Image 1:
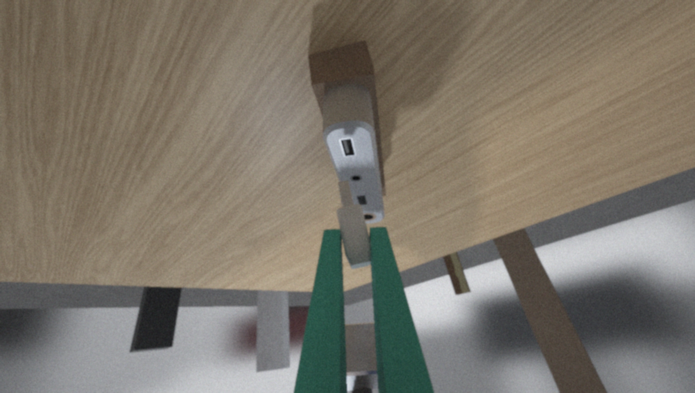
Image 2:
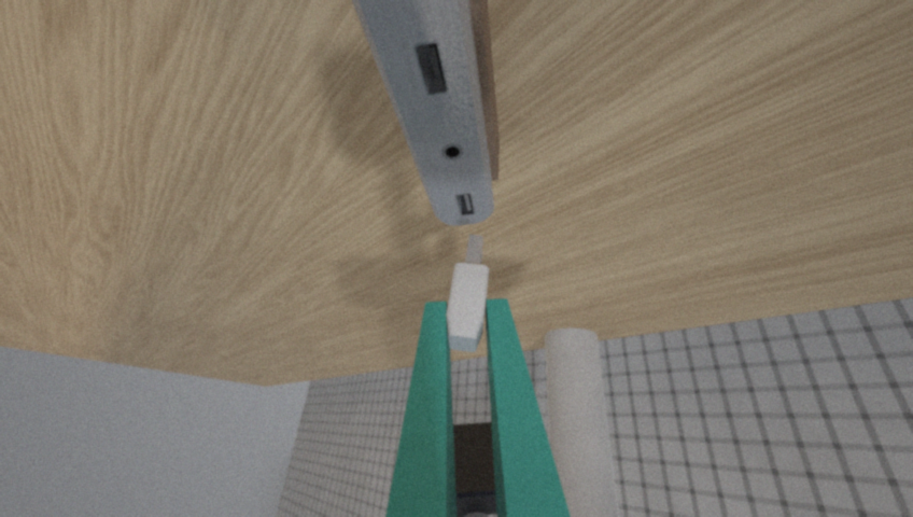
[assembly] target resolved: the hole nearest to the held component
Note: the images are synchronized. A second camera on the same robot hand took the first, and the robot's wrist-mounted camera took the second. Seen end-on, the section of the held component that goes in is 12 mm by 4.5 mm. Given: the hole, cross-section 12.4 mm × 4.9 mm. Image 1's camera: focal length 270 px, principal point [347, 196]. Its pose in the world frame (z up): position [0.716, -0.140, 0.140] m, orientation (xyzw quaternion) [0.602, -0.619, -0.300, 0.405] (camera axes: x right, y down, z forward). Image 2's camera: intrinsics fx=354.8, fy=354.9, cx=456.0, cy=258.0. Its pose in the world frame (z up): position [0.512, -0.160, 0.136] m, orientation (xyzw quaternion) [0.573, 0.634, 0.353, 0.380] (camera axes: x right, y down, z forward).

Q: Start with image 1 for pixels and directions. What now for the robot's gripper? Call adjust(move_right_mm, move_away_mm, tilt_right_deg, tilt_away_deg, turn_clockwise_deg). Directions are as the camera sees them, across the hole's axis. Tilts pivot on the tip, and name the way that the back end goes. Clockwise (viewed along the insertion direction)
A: adjust(2.6, -2.9, -10, -6, -7)
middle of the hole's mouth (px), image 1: [347, 147]
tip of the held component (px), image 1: [343, 186]
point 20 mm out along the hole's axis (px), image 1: [349, 184]
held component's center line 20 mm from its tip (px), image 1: [353, 229]
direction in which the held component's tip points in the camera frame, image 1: [-0.20, -0.90, 0.39]
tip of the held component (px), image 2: [475, 245]
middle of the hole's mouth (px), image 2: [465, 204]
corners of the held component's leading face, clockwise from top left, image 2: [469, 234], [483, 235], [482, 256], [469, 255]
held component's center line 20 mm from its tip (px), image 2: [468, 297]
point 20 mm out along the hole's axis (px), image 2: [468, 251]
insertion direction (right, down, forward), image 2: [-0.03, -0.88, 0.48]
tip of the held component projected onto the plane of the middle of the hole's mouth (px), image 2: [472, 199]
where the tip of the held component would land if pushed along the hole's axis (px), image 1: [342, 151]

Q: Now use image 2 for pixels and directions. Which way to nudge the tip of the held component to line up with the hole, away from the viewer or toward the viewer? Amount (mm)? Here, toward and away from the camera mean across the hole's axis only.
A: 2.8 mm away

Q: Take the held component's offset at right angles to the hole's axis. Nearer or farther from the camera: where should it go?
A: farther
